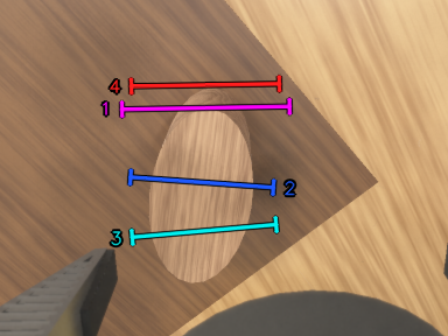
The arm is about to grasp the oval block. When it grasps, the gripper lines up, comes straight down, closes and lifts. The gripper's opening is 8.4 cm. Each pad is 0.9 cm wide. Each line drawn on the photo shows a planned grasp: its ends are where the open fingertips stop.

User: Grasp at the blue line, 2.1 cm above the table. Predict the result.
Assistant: It's held firmly, and lifts cleanly.
